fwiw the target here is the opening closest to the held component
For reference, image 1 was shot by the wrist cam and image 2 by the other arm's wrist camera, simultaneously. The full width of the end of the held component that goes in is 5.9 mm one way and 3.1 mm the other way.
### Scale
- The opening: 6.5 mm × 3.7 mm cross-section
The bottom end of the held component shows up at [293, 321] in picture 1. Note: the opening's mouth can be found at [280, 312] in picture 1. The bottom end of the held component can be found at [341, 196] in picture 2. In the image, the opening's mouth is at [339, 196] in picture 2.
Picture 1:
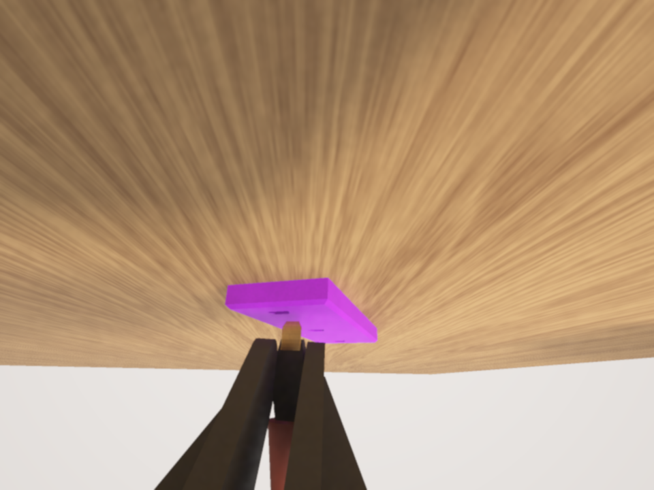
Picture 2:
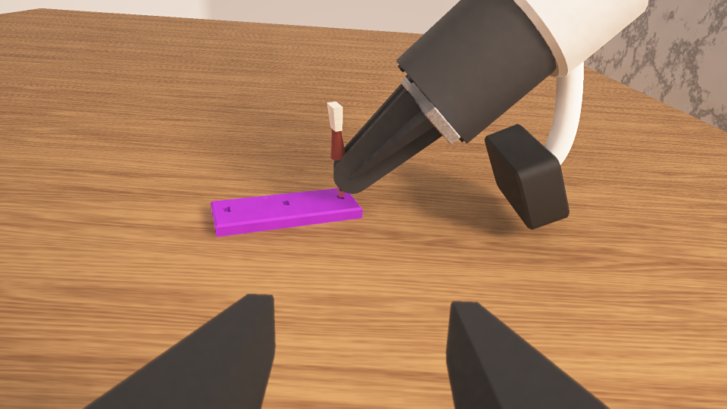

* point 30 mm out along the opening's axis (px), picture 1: [270, 431]
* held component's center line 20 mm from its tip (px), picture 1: [289, 397]
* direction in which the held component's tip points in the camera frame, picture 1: [0.03, -0.94, 0.33]
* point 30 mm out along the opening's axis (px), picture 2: [342, 151]
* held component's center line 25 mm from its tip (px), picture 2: [338, 157]
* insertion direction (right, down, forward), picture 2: [-0.06, 0.89, 0.46]
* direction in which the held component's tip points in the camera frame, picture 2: [0.04, 0.89, 0.46]
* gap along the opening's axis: 2.5 mm
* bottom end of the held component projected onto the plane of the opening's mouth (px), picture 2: [340, 199]
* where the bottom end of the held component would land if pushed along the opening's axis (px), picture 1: [294, 312]
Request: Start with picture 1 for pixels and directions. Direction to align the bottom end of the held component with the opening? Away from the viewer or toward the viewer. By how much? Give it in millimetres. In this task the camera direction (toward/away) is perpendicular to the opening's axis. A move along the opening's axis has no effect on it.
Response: 1.0 mm away
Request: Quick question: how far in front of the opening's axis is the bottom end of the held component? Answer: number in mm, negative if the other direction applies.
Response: 1.0
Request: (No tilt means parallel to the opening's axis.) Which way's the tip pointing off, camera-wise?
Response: Toward the camera.
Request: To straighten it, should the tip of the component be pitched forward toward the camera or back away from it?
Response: The tip should be pitched back away from the camera.
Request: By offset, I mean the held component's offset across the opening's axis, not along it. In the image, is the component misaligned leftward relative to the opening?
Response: No
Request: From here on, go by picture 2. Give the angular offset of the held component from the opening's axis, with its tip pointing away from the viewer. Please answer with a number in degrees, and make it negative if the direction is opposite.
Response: 0
